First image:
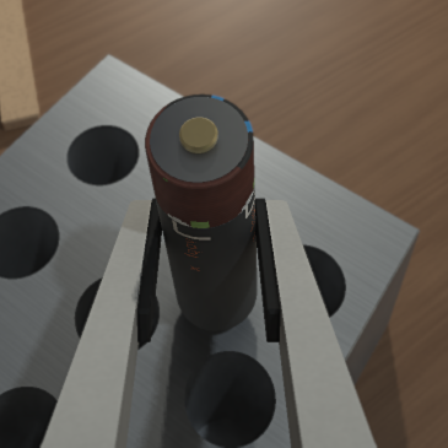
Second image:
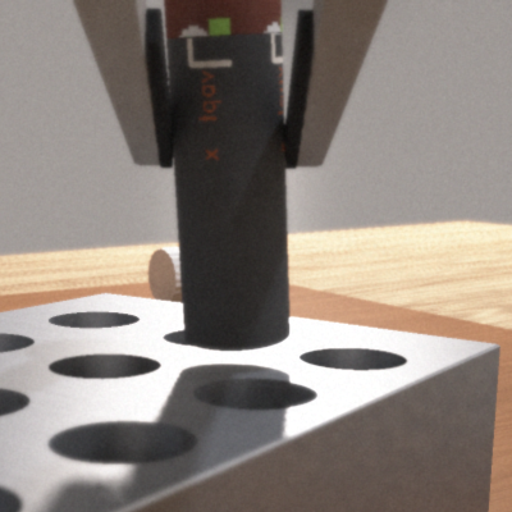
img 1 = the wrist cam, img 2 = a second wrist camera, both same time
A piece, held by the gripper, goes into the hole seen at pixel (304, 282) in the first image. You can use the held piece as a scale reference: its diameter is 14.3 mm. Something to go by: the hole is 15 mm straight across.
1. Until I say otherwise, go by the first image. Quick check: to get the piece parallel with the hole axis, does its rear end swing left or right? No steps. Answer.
right
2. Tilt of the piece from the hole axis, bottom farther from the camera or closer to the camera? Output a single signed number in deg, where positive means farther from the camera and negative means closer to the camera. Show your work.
Bottom at (216, 290)
50 mm back along its center line: (198, 137)
If it were straight, that would be at (219, 113)
The difference has a component of 25.4 px closer to the camera
At about 6.17 px/mm, that's 25.4 / 6.17 = 4.1 mm
Its rear end leans asin(4.1 / 50) = 5° that way, so its bottom points farther from the camera
Answer: 5
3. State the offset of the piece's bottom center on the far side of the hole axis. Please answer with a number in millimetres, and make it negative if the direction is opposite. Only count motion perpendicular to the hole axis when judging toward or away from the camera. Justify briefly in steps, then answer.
The first image: bottom at (216, 290), hole at (304, 282)
The second image: bottom at (237, 338), hole at (352, 358)
Let g be the gap along the axis, d the offset away from the first image's camera, and s the offset to the right in the first image
s ≈ -15.4 mm
In the first image it looks -4.5 mm out along the axis: 0.46 g + 0.88 d + 0.1 s = -4.5
In the second image it looks 2.2 mm out along the axis: 0.98 g + 0.22 d = 2.2
Solving: g = 3.4 mm, d = -5.1 mm
Answer: -5.1
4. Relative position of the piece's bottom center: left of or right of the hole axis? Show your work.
Bottom at (216, 290), hole at (304, 282)
Gap along the axis ≈ 3.3 mm
Pushed straight in, it lands at (216, 298)
Its miss has a component of 86.1 px left
Scale that way ≈ 5.58 px/mm
Offset = 86.1 / 5.58 = 15.4 mm
Answer: left
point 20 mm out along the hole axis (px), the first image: (314, 224)
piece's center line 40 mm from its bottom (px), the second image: (223, 25)
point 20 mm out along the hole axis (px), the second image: (358, 212)
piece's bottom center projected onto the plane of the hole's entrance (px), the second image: (237, 362)
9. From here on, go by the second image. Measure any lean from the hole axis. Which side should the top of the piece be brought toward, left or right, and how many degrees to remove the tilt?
Right, 3°
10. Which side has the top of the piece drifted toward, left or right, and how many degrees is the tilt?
Left, 3°
